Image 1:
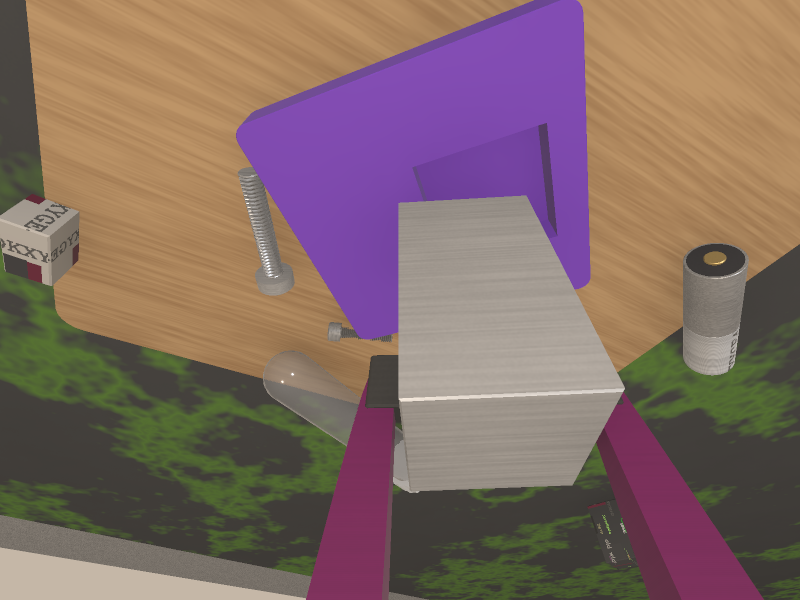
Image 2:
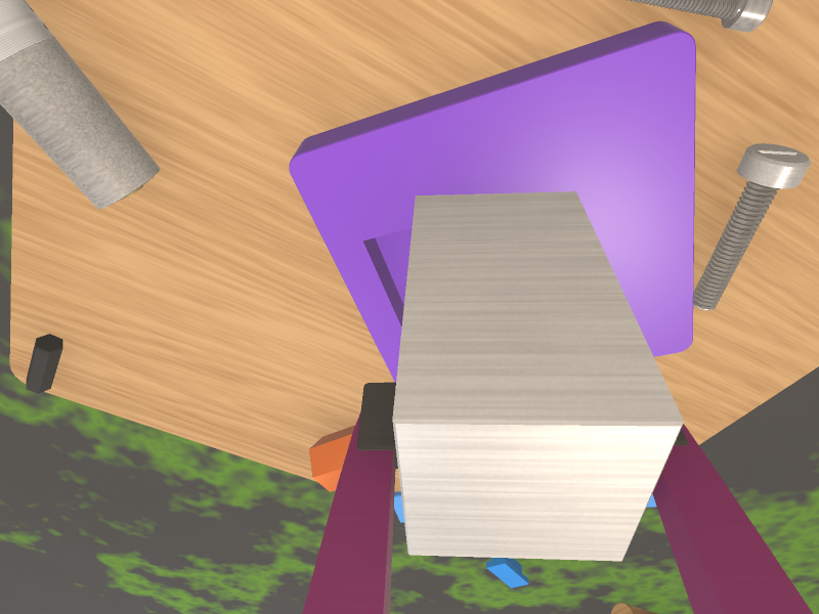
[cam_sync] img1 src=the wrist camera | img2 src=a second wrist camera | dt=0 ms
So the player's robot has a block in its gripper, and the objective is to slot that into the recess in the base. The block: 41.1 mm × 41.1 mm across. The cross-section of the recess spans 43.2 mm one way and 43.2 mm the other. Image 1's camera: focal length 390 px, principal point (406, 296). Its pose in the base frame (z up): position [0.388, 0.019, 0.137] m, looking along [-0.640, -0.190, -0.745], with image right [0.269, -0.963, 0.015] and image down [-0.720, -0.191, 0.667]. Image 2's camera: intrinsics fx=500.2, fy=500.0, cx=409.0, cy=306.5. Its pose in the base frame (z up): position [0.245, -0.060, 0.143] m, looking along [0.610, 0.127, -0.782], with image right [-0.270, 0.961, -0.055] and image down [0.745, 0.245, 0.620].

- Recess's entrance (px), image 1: (489, 204)
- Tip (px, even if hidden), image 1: (459, 250)
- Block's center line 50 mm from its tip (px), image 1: (481, 361)
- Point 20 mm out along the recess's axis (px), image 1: (500, 235)
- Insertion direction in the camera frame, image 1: [-0.01, -0.67, 0.74]
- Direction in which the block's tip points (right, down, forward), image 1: [-0.01, -0.67, 0.74]
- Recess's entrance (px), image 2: (451, 280)
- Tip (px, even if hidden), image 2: (491, 259)
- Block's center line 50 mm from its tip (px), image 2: (508, 392)
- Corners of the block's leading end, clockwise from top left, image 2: (417, 196), (573, 192), (554, 314), (423, 315)
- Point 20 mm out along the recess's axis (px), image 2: (452, 321)
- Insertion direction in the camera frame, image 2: [0.05, -0.62, 0.78]
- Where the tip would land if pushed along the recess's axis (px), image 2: (488, 244)
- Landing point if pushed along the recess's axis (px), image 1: (457, 237)
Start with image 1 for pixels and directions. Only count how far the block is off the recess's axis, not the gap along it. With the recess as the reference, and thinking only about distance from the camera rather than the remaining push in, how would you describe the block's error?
Further from the camera than the target
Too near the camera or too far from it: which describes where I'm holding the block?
Too far from it.
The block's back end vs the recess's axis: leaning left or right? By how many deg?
0°
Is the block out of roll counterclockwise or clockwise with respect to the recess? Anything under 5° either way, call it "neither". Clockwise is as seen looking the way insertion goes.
Clockwise
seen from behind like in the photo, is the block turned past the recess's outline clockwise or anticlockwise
clockwise
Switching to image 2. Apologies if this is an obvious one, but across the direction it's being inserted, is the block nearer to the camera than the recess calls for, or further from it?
nearer
